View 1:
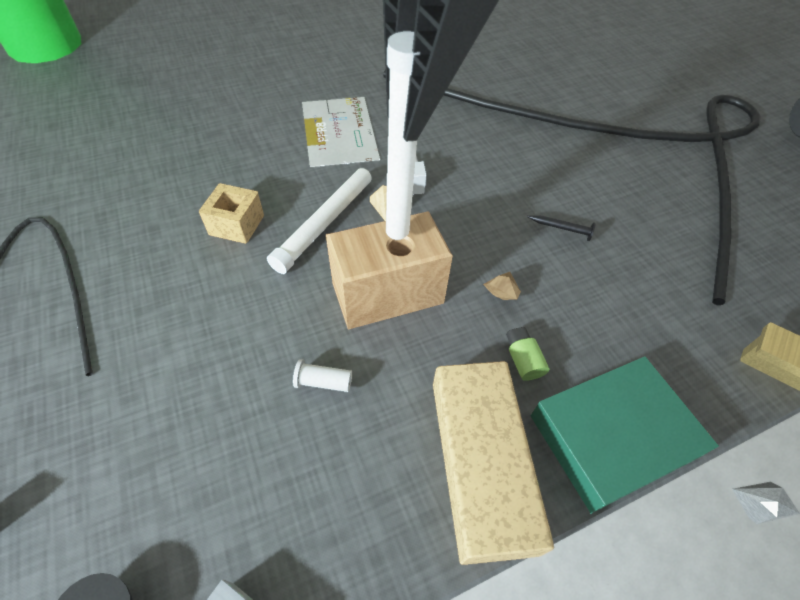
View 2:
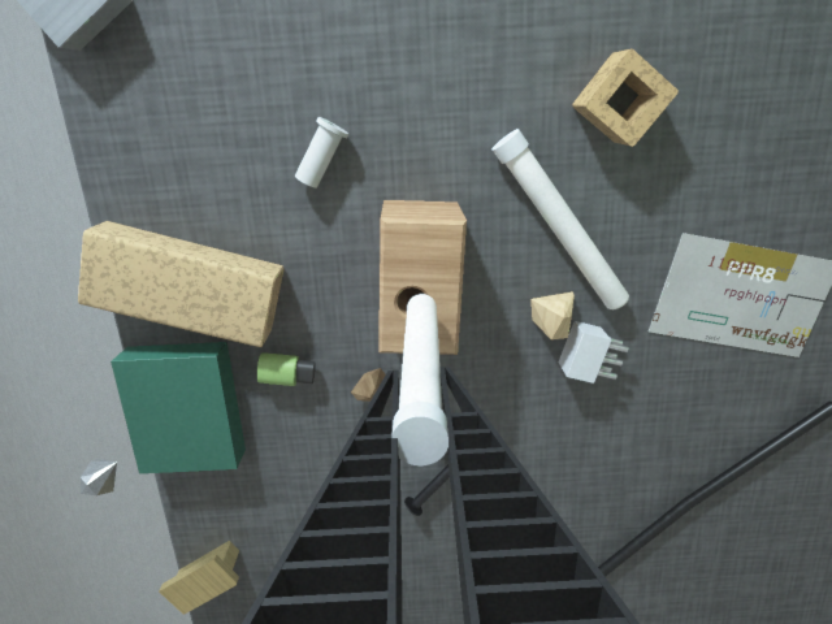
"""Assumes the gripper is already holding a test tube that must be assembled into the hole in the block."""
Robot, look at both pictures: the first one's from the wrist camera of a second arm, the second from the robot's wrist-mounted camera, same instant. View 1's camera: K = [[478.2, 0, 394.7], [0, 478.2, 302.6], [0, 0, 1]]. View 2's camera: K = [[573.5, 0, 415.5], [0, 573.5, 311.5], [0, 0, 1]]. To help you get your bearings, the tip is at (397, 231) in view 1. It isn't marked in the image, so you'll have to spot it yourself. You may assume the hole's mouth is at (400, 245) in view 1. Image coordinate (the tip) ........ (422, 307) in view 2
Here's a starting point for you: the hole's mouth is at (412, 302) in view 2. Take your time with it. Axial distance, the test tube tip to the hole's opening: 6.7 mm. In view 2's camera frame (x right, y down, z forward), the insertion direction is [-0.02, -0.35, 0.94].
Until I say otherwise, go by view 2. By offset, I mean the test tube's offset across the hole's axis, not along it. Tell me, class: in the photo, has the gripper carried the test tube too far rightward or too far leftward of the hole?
It has carried it too far rightward.
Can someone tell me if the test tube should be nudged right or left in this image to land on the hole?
It should be nudged left.
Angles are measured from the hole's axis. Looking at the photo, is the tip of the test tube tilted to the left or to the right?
To the right.
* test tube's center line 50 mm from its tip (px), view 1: (401, 156)
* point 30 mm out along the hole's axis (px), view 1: (402, 204)
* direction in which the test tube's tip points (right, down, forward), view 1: [-0.03, 0.55, 0.84]
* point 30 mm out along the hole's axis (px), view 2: (413, 328)
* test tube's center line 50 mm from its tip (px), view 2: (421, 357)
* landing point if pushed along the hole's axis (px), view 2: (421, 302)
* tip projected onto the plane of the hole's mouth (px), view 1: (397, 240)
